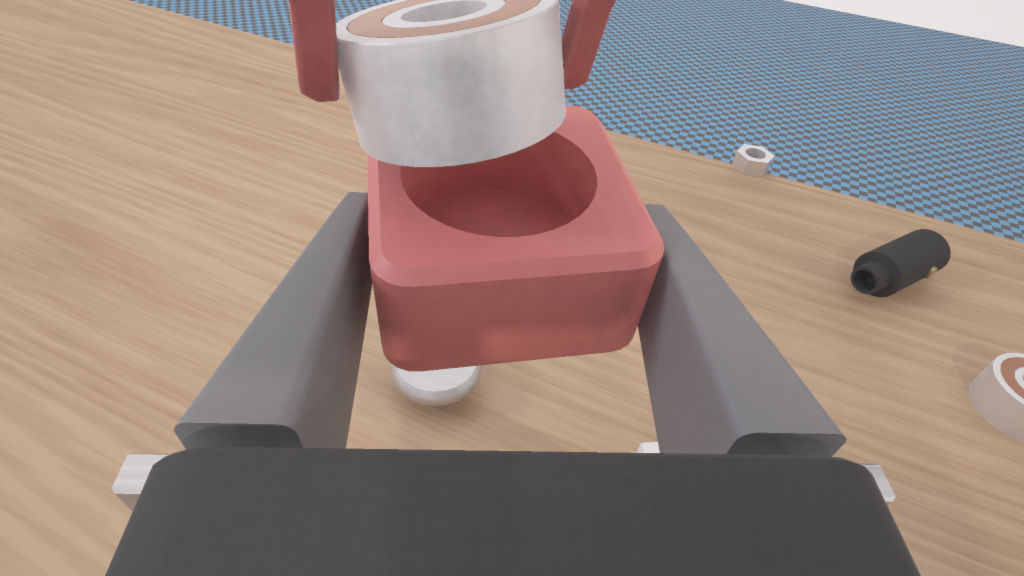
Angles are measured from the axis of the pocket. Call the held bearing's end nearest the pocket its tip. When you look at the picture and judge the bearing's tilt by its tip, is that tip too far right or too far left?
The tip is too far right.
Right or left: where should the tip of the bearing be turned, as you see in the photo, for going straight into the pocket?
left
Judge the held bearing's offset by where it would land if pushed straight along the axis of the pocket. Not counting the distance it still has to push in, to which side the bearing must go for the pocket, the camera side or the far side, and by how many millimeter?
To the camera side, 2 mm.
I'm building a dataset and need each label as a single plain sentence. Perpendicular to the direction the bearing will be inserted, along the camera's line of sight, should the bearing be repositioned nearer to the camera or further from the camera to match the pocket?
It should be repositioned nearer to the camera.
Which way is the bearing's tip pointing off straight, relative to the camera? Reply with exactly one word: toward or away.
toward
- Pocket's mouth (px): (499, 171)
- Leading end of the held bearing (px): (462, 121)
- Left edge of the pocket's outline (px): (400, 165)
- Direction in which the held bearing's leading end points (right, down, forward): [0.12, 0.80, 0.58]
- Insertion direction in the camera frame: [-0.07, 0.69, 0.72]
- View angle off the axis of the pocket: 54°
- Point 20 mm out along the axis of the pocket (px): (505, 86)
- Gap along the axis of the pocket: 11 mm
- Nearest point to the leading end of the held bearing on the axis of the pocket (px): (502, 128)
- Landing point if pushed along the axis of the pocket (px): (462, 164)
